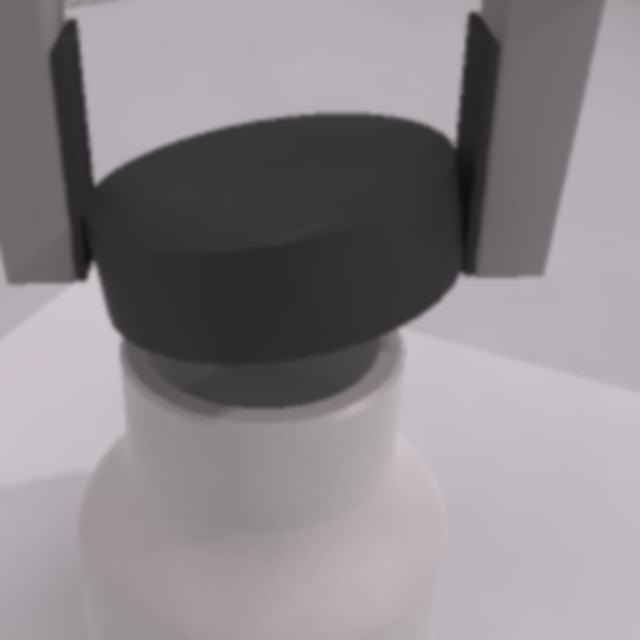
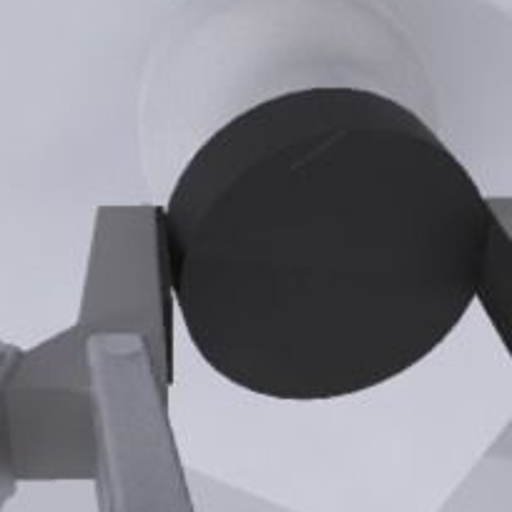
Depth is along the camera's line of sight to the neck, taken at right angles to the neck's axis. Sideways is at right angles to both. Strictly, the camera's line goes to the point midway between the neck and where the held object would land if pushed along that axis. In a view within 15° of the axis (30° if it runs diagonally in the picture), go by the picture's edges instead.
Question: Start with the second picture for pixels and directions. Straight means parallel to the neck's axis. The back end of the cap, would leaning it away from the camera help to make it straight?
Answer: No
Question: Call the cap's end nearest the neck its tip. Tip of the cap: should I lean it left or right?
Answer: Right.
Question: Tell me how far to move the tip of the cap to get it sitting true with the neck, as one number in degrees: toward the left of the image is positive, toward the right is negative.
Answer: -7°
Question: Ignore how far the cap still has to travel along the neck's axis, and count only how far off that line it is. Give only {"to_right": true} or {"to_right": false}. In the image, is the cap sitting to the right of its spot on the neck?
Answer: {"to_right": false}
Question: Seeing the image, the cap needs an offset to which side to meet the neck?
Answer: The right
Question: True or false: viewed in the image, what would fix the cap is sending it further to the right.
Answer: True
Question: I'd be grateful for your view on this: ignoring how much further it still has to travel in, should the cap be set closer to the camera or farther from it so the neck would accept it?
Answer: farther
